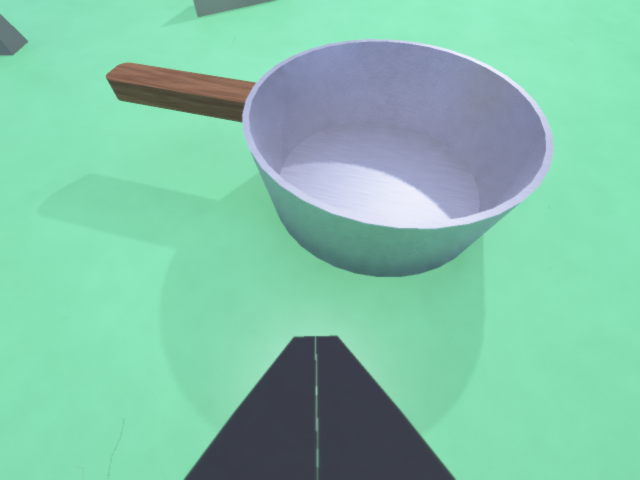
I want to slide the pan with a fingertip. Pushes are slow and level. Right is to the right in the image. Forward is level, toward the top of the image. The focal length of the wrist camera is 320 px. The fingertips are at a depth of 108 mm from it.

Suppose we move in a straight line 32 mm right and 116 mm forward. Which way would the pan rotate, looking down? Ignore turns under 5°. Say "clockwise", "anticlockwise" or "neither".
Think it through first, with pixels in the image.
The push goes from (315, 351) to (376, 133).
In the image, it goes mostly up.
The center of mass is at (373, 161). Projected to the push's height, it's at (381, 117).
The push's line passes through the center of mass.
Pushing up, through the center of mass, slides it with almost no turn.
Answer: neither
